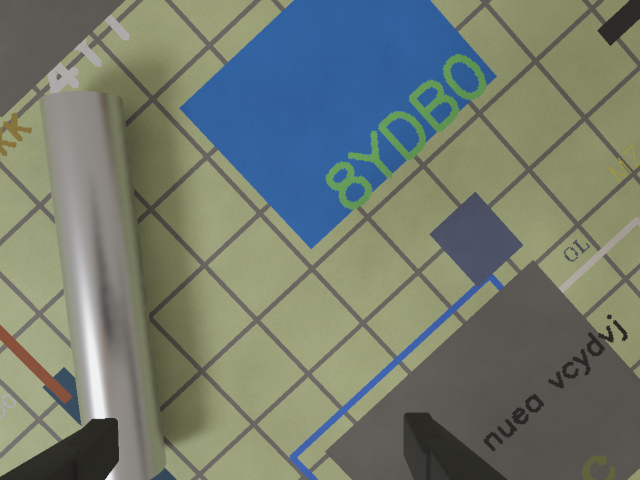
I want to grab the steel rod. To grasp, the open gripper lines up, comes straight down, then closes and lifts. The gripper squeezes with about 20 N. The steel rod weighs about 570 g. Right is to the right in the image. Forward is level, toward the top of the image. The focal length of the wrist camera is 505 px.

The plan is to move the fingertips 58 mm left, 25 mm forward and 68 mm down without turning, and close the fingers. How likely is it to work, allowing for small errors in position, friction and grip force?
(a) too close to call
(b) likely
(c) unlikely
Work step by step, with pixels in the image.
Open fingertips: [23, 291] and [209, 289]
Their height above the table: 9 mm
Way in: clear.
The fingers overlap it by 18 mm from their tips.
Width at the pads: 27 mm
Once gripped, the pads press on it about 5° from head-on.
Weight: about 570 g
Center of mass: [106, 289], 1 mm horizontally from the middle of where it's gripped
The pads can hold that.
Answer: b
